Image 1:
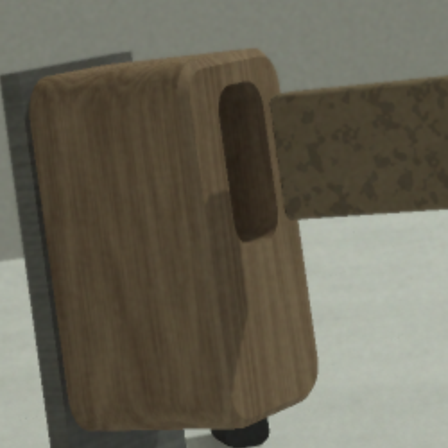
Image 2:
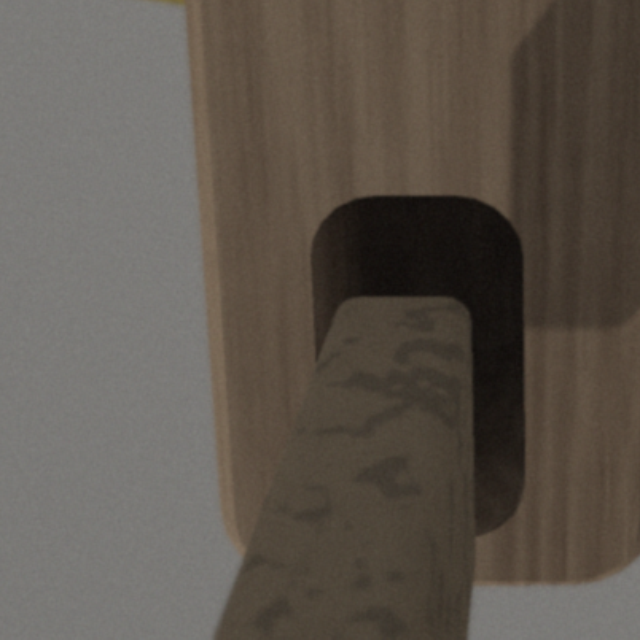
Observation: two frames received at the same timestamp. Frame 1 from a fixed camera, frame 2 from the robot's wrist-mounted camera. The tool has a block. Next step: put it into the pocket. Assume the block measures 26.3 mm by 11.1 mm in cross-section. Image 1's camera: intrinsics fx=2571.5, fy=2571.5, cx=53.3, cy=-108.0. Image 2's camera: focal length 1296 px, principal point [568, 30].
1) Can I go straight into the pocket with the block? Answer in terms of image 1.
Yes. It's lined up and straight, so slide it straight in.
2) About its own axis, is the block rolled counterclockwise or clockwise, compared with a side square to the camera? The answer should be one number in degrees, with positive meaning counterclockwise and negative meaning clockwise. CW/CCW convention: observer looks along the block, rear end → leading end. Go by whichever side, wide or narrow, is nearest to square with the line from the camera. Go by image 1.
5
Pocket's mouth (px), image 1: [248, 162]
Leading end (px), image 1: [289, 155]
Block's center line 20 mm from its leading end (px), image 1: [373, 148]
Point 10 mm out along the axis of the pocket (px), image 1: [289, 159]
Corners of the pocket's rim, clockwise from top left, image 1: [214, 88], [259, 78], [281, 235], [237, 250]
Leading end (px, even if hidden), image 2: [407, 440]
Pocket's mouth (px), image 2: [420, 372]
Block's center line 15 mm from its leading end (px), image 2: [383, 553]
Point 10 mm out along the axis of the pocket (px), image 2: [407, 431]
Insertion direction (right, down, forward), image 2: [0.00, -0.23, 0.97]
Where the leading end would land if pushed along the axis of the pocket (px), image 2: [420, 380]
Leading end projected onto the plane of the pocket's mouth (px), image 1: [248, 159]
